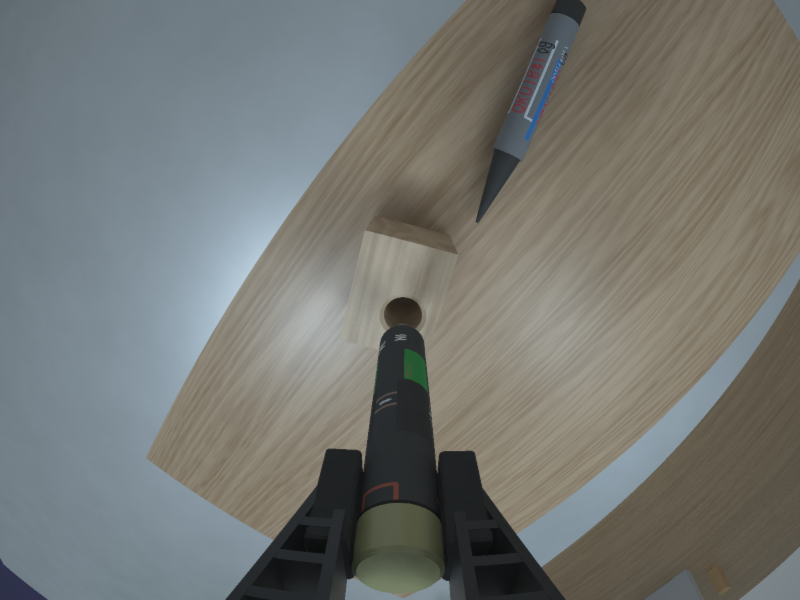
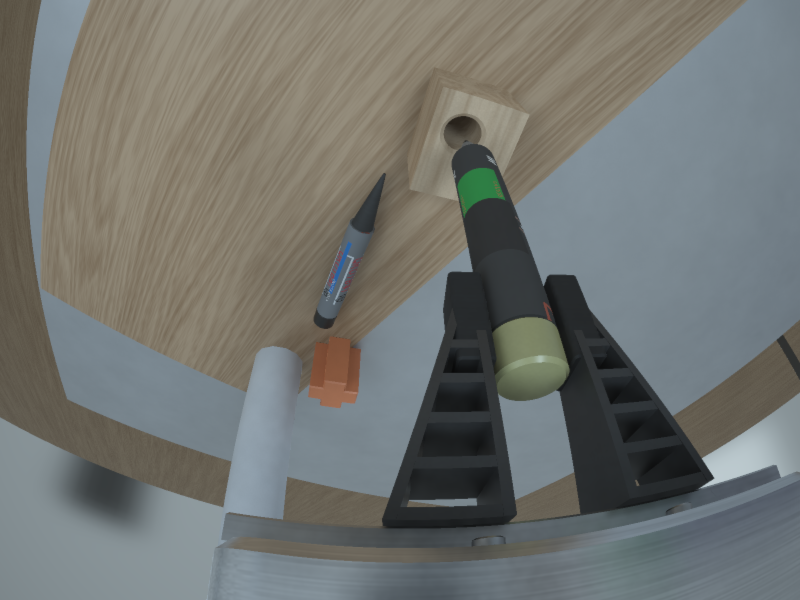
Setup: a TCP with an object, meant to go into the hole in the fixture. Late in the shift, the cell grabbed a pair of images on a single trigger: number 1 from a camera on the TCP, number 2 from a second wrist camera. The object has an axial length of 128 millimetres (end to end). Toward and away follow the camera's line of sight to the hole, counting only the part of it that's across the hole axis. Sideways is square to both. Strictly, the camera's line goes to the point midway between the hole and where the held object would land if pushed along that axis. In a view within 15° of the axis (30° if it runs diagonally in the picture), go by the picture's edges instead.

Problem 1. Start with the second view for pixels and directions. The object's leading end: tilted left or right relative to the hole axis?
Right

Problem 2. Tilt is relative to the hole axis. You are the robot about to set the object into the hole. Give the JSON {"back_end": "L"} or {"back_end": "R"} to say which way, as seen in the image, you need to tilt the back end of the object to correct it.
{"back_end": "R"}
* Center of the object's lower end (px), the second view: (466, 141)
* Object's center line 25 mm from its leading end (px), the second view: (473, 165)
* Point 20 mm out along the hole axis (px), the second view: (470, 151)
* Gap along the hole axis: 8.8 mm
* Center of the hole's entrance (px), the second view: (463, 135)
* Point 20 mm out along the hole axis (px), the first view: (401, 334)
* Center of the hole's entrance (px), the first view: (402, 316)
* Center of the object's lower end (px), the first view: (402, 324)

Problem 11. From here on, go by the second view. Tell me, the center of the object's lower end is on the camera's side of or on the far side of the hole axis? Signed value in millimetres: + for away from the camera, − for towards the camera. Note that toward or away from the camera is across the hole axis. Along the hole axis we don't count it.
0.0
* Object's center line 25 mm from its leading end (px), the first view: (402, 347)
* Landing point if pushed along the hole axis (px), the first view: (402, 316)
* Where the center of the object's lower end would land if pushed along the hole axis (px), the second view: (463, 135)
